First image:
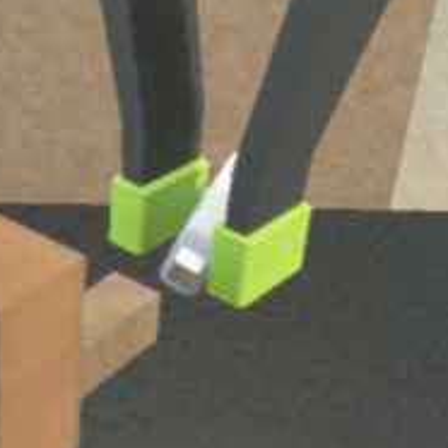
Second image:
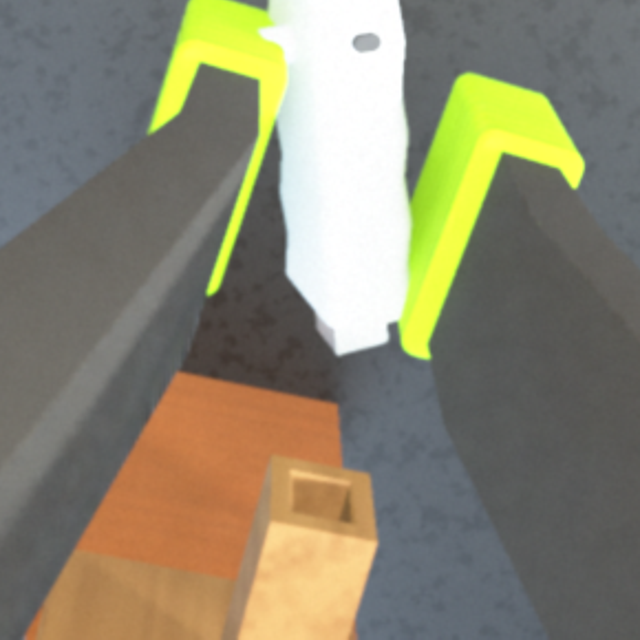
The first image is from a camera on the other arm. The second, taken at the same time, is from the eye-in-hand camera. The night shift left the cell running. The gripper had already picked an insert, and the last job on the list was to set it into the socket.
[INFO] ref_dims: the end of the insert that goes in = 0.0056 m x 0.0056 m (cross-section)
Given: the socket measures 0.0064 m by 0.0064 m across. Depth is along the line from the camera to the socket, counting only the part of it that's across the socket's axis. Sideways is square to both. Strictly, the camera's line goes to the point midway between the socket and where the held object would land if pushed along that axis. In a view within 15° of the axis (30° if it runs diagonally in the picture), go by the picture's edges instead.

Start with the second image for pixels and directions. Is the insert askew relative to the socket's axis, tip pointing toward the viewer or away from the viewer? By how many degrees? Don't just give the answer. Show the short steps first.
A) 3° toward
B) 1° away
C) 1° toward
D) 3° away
If it were straight, the insert would be seen about 62° from end-on
It's seen about 59° from end-on
Its rear end leans 62 - 59 = 3° toward the viewer, so its tip points away from the viewer
Final answer: D

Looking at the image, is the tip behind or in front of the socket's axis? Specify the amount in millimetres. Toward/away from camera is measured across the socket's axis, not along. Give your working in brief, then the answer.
The second image: tip at [351, 336], socket at [322, 496]
The first image: tip at [181, 275], socket at [135, 305]
Let g be the gap along the axis, d the offset away from the second image's camera, and s the offset to the right in the second image
s ≈ -1.7 mm
In the second image it looks 15.9 mm out along the axis: 0.82 g + 0.57 d = 15.9
In the first image it looks 11.7 mm out along the axis: 0.75 g - 0.42 d + 0.51 s = 11.7
Solving: g = 17.9 mm, d = 2.1 mm
Final answer: 2.1 mm behind

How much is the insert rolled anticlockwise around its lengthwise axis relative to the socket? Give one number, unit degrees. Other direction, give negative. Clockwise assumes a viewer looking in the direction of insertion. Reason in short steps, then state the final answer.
Across its tip, its midline runs from [326, 342] to [376, 329]
Matched to the socket, that would run from [325, 338] to [378, 334]
So it's rolled about 20° anticlockwise
Final answer: 20

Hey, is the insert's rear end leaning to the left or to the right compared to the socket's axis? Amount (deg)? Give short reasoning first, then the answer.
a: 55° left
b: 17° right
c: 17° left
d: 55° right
Tip at [351, 336]
30 mm back along its center line: [335, 65]
If it were straight, that would be at [426, 72]
The difference has a component of 89.1 px to the left
At about 10.16 px/mm, that's 89.1 / 10.16 = 8.8 mm
Its rear end leans asin(8.8 / 30) = 17° that way, so its tip points to the right
Final answer: c

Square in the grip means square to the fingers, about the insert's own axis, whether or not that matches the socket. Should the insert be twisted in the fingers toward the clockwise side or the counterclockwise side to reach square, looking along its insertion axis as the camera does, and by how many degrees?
the clockwise side, 20 degrees
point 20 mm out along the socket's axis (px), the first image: [192, 264]
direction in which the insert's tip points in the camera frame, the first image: [-0.32, 0.49, -0.81]
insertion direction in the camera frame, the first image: [-0.59, 0.39, -0.70]
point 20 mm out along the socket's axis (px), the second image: [369, 333]
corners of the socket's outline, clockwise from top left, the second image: [292, 472], [349, 483], [353, 522], [293, 510]
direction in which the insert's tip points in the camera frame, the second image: [0.06, 0.96, 0.27]
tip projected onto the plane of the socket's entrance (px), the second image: [310, 480]
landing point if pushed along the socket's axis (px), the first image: [130, 313]
